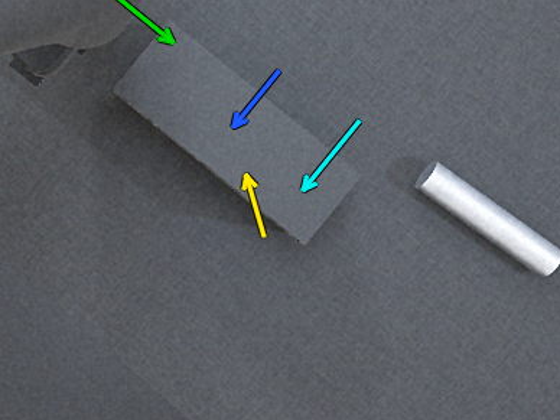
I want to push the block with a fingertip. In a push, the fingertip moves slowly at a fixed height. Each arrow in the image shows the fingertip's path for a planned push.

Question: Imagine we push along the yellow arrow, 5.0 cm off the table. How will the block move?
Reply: It slides, and turns counterclockwise by about 15° (seen from above).
